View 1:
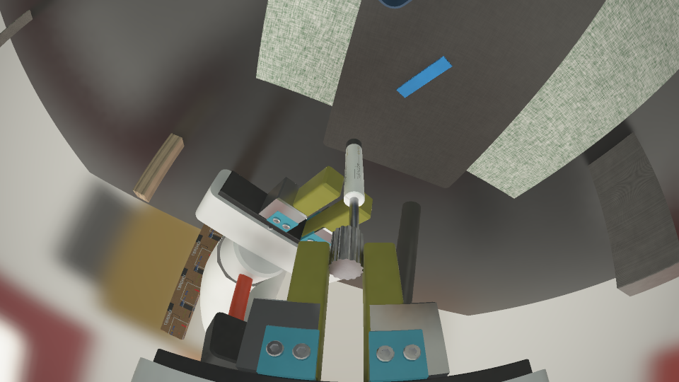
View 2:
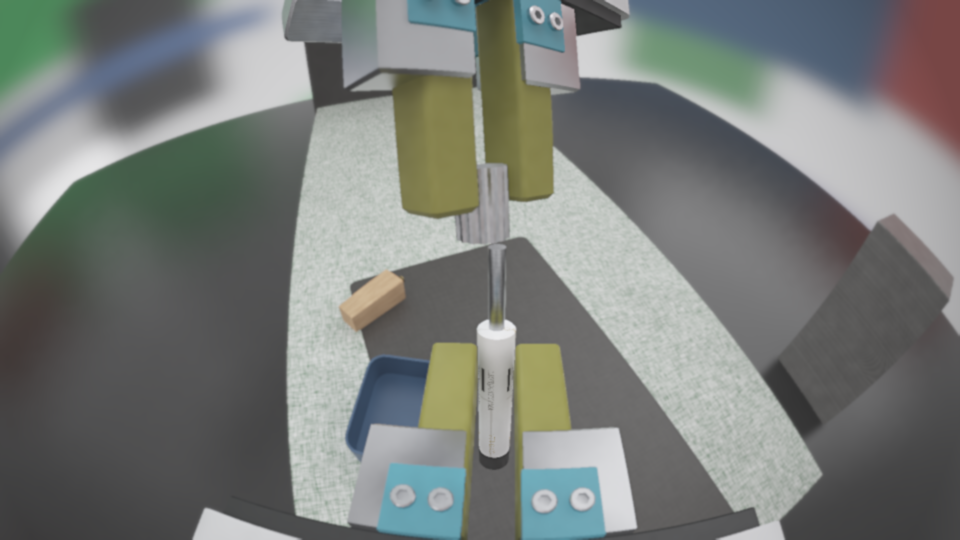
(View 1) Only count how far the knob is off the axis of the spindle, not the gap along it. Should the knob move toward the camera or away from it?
away
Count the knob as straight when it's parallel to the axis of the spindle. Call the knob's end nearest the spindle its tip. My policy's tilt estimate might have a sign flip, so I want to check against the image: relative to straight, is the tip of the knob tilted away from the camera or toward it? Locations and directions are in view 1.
The tip is tilted away from the camera.
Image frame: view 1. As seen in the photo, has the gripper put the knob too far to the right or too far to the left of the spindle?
It has put it too far to the left.
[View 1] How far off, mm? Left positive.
3.0 mm
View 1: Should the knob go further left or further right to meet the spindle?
right
